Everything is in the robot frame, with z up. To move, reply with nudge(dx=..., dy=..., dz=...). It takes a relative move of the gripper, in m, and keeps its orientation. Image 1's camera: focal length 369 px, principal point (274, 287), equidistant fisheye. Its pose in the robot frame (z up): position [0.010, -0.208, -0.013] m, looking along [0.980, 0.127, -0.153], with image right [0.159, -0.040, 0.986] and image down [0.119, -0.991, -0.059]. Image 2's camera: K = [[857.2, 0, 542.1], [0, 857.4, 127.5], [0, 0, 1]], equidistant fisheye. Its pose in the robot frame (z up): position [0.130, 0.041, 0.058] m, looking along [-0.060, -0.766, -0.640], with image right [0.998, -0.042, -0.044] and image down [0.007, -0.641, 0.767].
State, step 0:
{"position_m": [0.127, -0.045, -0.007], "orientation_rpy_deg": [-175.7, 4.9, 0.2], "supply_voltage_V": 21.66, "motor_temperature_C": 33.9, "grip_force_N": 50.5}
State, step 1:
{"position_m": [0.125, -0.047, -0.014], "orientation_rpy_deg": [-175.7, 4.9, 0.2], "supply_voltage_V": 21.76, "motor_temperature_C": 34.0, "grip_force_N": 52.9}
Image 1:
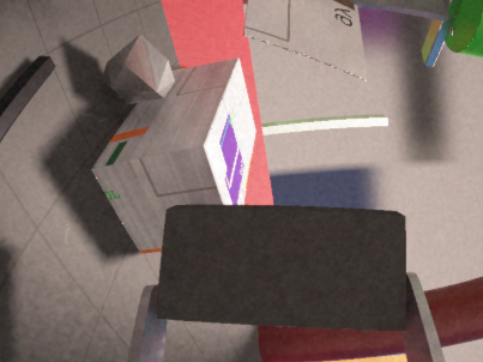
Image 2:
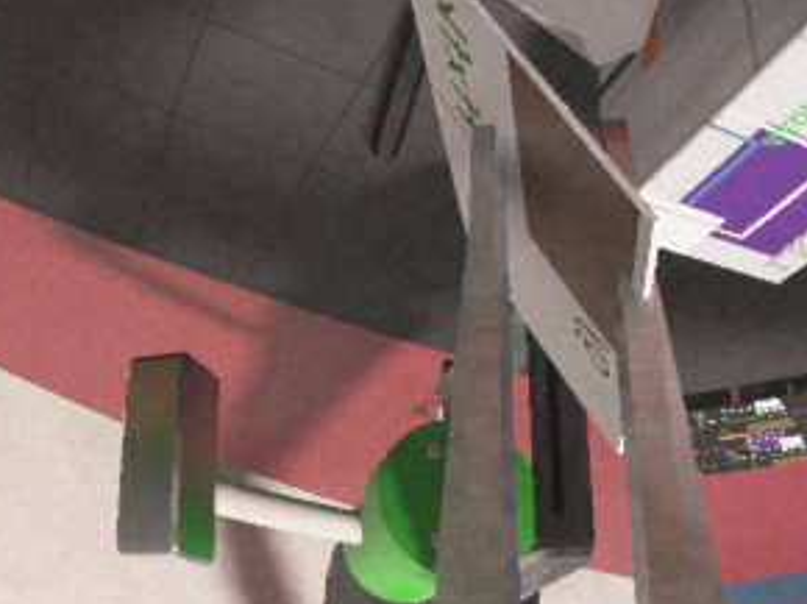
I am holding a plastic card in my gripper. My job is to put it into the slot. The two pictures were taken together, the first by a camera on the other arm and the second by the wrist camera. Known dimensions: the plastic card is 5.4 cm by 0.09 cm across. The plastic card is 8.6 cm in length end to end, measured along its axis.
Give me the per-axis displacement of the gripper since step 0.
[-0.002, -0.002, -0.007]
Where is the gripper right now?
[0.125, -0.047, -0.014]
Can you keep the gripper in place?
nudge(dx=0.000, dy=0.000, dz=0.000)
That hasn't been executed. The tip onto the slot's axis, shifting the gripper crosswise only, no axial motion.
nudge(dx=0.000, dy=0.000, dz=-0.005)
